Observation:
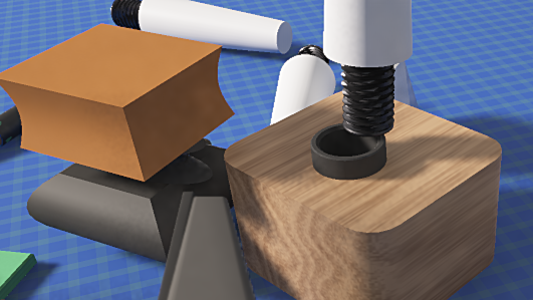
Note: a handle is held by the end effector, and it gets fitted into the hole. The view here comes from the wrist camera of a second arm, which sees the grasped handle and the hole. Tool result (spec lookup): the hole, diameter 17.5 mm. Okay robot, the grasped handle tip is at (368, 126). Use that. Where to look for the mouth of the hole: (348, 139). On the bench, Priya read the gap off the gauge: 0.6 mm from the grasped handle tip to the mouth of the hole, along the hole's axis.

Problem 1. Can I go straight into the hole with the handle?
No. Swing the handle's back end 2.9° left and 2.4° towards the camera, pivoting on its tip. Shift the handle 6.4 mm left and 6.5 mm towards the camera. Then slide it straight in.
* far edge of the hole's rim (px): (347, 125)
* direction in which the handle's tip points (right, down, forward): [-0.03, 0.80, 0.60]
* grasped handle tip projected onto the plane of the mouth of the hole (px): (368, 128)
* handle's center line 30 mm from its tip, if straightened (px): (362, 29)
